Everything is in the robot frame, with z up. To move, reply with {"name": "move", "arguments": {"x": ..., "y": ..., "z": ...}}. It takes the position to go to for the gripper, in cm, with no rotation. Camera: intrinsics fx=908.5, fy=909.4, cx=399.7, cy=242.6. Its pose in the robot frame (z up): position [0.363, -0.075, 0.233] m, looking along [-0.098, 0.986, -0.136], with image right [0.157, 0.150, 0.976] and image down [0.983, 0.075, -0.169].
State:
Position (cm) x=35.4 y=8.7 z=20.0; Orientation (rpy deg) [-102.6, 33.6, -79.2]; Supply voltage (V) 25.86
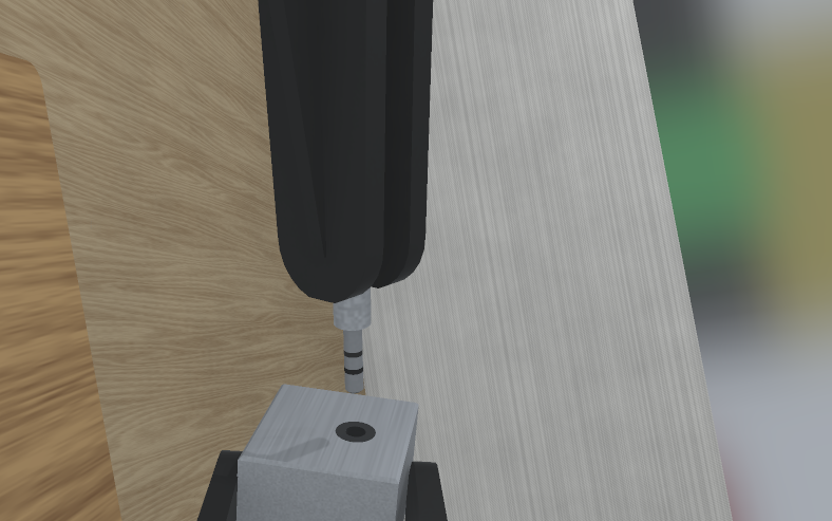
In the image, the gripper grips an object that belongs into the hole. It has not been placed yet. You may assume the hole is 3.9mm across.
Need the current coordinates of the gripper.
x=35.4 y=8.7 z=20.0
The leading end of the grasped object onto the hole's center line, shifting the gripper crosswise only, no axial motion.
{"name": "move", "arguments": {"x": 35.5, "y": 8.6, "z": 20.1}}
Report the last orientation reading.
[-102.6, 33.6, -79.2]
